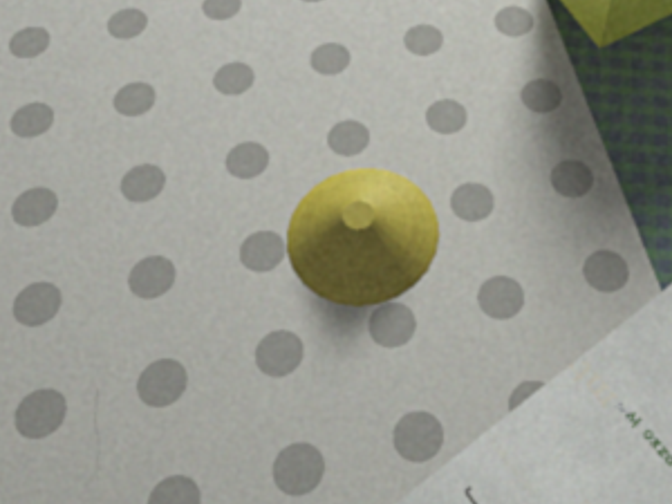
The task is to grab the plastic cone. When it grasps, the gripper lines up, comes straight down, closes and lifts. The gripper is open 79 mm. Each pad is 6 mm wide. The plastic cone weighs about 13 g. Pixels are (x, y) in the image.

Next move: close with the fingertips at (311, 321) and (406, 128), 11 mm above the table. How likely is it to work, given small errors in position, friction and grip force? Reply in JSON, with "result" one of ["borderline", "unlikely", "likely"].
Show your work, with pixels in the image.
Way in: clear.
The fingers overlap it by 5 mm from their tips.
They meet a corner or a slope.
That's too steep for friction to hold.
Answer: {"result": "unlikely"}
